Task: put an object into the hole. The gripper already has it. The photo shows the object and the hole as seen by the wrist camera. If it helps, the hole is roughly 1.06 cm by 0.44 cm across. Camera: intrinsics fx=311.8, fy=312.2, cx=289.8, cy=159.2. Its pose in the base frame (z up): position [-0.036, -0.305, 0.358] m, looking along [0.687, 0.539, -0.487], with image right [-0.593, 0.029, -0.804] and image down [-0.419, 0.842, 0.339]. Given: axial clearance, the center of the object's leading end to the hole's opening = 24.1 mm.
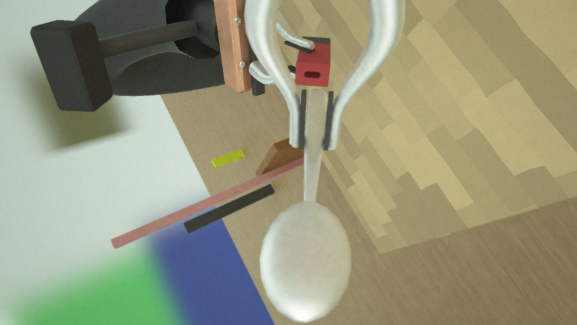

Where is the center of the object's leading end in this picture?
(317, 90)
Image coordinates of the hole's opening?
(312, 74)
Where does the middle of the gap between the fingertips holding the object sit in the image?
(313, 146)
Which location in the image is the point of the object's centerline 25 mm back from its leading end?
(316, 112)
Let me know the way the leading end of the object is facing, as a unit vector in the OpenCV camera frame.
[0.10, -0.63, 0.77]
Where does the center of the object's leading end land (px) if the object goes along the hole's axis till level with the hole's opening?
(318, 72)
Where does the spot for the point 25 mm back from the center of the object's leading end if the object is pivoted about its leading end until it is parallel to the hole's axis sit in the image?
(316, 112)
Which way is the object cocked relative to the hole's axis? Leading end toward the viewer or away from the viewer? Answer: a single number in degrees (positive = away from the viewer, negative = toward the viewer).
0.0
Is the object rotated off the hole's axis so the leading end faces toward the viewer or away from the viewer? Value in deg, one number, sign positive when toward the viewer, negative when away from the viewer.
0.0
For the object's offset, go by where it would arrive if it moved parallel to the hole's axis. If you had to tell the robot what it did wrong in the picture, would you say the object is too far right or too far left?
I'd say it's too far right.
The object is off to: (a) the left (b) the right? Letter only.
b
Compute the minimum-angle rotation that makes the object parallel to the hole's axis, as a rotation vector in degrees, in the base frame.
[0, 0, 0]
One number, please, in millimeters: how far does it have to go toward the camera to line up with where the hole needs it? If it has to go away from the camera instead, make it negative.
-2 mm
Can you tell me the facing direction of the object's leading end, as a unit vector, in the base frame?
[0.73, -0.12, -0.67]
